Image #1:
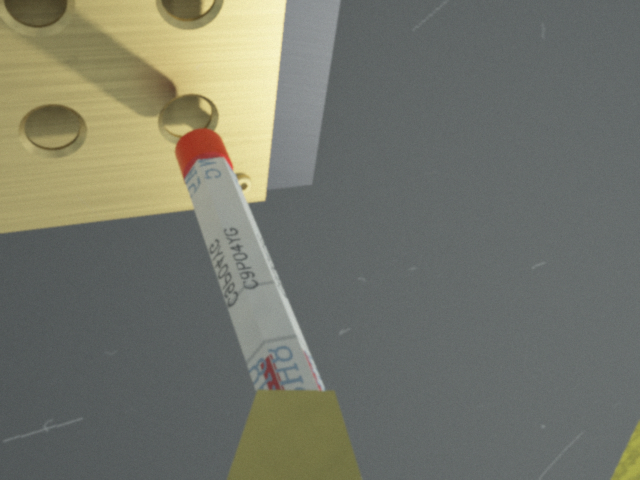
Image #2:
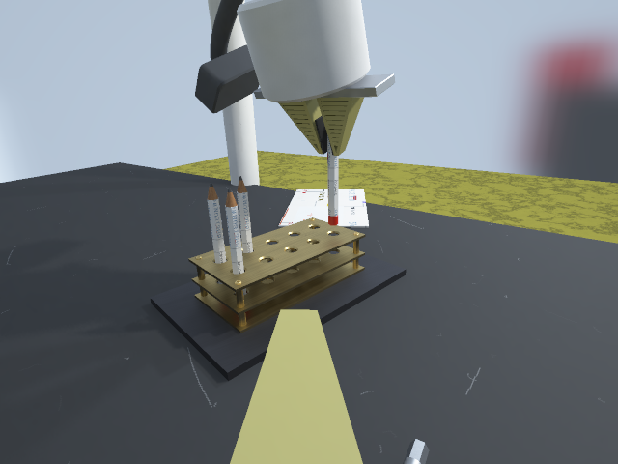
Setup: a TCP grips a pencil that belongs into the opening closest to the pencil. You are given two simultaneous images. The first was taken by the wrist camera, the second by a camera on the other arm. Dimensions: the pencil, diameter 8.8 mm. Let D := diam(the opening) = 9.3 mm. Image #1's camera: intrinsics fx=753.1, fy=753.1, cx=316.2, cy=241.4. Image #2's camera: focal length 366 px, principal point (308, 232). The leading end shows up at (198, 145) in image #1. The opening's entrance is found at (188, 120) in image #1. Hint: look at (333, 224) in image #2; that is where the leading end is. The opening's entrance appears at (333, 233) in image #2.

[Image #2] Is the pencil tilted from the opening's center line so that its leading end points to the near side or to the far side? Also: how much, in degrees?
0.2 degrees to the far side
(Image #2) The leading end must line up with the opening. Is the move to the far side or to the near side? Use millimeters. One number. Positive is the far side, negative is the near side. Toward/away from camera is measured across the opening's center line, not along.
0.1
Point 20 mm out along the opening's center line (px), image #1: (214, 187)
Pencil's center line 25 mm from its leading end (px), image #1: (233, 239)
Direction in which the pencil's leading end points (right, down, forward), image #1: [-0.33, -0.67, 0.67]
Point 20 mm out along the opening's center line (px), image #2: (333, 210)
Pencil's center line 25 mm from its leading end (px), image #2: (333, 195)
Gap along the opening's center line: 8.0 mm
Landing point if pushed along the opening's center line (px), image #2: (333, 233)
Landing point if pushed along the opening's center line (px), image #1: (188, 120)
